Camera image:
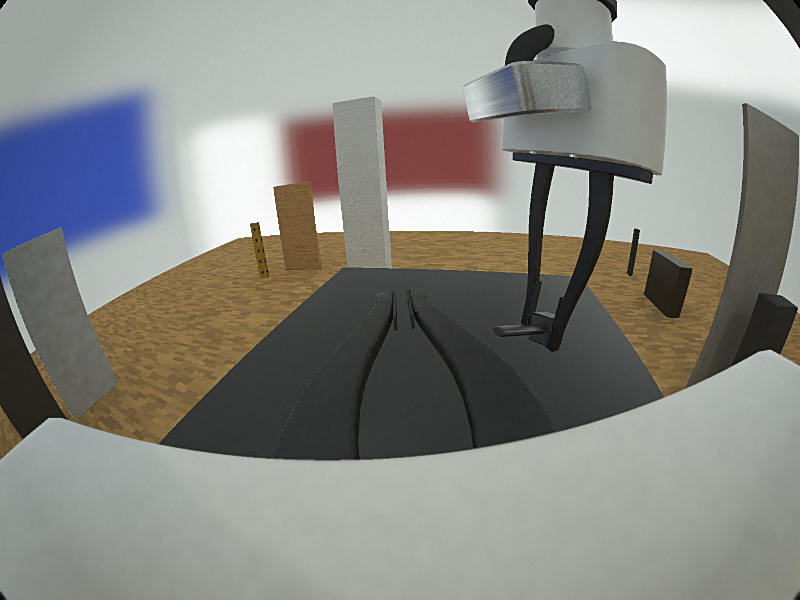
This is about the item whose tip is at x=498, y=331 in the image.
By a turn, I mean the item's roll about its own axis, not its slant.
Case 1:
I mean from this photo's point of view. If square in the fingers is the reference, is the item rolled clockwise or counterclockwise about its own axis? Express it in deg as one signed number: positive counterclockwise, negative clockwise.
16

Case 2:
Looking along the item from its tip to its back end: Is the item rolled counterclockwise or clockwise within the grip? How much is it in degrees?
16° counterclockwise
